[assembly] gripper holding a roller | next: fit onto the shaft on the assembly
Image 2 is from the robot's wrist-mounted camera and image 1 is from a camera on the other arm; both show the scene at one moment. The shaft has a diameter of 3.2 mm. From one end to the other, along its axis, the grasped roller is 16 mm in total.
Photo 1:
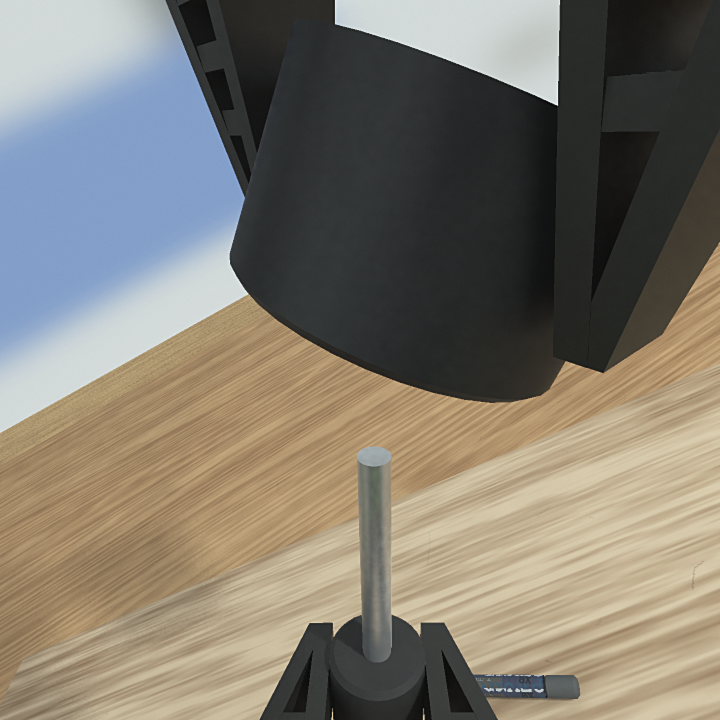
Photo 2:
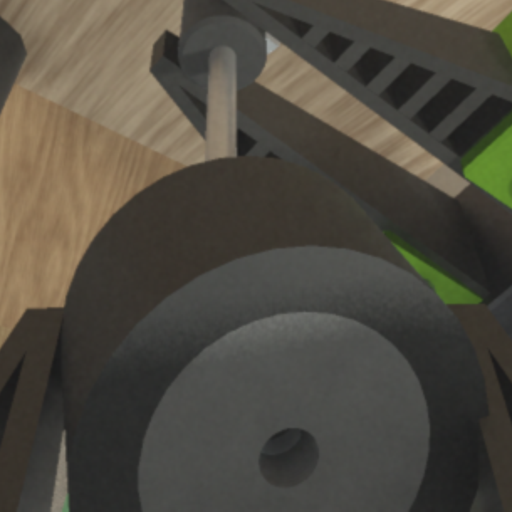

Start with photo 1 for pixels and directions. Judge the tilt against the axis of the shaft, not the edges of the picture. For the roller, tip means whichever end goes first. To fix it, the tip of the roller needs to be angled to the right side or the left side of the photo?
It needs to be angled to the right side.
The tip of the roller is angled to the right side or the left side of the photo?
It is angled to the left side.
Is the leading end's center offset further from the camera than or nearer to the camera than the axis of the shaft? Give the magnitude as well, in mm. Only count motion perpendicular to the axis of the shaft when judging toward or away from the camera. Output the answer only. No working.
0.2 mm nearer
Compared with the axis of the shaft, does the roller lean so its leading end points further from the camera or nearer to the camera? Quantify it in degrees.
1° nearer
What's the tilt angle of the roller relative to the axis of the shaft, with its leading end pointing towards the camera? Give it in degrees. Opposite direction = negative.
1
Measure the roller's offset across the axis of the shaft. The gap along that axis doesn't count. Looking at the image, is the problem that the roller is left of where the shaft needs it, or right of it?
It's right of it.
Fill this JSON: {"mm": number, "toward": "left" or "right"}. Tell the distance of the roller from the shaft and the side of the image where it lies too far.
{"mm": 1.6, "toward": "right"}
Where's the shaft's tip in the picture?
(374, 456)
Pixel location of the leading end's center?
(391, 314)
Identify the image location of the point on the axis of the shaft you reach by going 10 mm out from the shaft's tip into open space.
(372, 357)
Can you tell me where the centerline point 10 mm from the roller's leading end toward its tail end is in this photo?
(441, 194)
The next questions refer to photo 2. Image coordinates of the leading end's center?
(231, 317)
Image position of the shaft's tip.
(219, 206)
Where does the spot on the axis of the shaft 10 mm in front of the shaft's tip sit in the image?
(217, 289)
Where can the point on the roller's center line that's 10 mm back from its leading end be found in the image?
(263, 394)
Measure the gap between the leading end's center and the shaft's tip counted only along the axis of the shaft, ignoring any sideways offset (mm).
13.9
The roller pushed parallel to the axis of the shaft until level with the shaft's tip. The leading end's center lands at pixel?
(231, 197)
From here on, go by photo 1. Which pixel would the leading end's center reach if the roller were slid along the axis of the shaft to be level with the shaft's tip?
(391, 457)
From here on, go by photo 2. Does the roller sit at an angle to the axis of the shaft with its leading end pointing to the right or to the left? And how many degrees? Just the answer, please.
12° left
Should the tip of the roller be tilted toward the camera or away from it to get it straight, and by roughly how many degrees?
Toward the camera, 18°
